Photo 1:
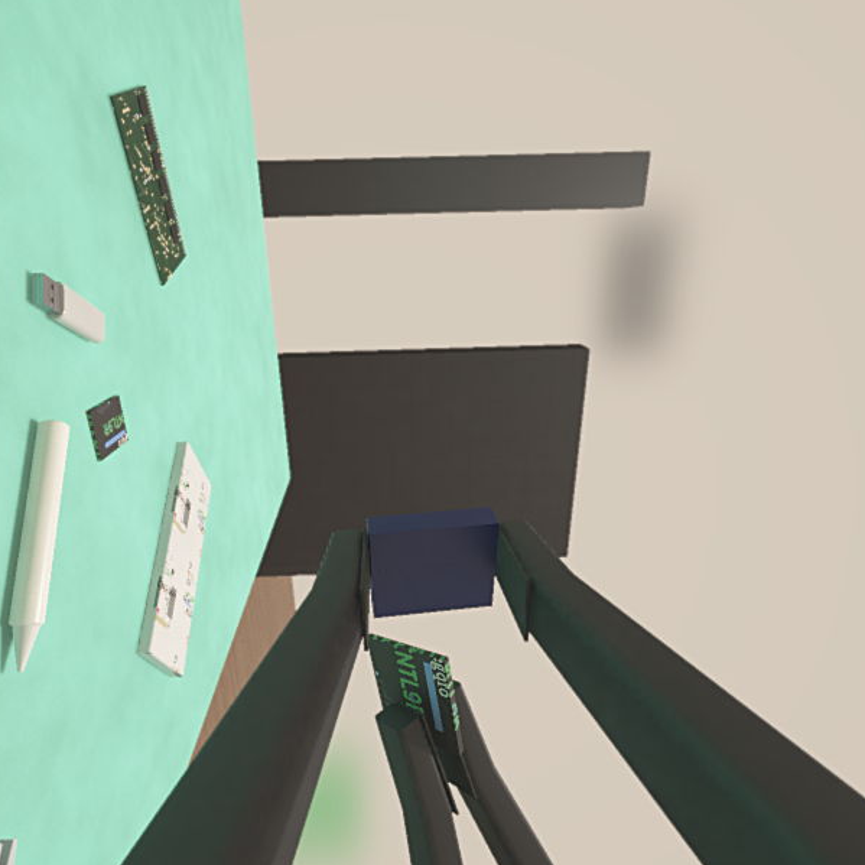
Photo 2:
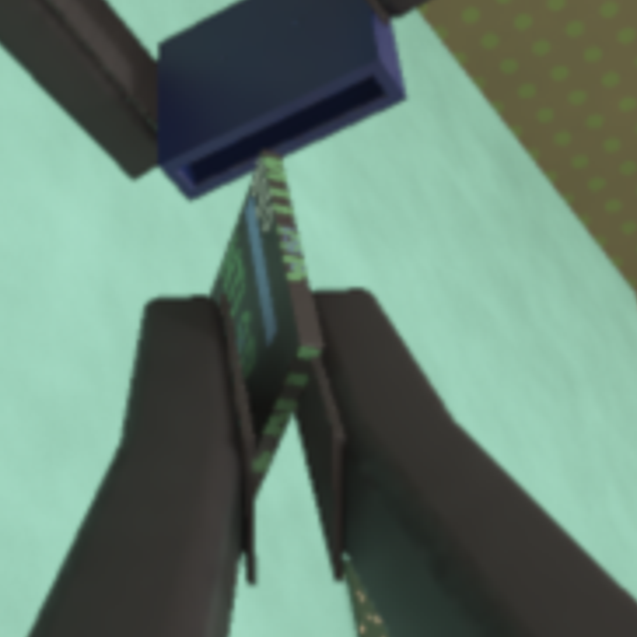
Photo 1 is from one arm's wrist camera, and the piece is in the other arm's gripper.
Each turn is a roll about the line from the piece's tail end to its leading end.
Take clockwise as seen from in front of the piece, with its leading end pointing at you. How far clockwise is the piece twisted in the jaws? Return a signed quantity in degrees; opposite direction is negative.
-18
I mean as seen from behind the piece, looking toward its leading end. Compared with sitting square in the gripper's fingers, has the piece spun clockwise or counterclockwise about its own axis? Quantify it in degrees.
clockwise, 18°
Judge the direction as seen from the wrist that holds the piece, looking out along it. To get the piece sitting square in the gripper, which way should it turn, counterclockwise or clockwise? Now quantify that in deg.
counterclockwise, 18°
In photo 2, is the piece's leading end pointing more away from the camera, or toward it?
away
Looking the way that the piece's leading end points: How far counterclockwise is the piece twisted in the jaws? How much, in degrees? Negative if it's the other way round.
-18
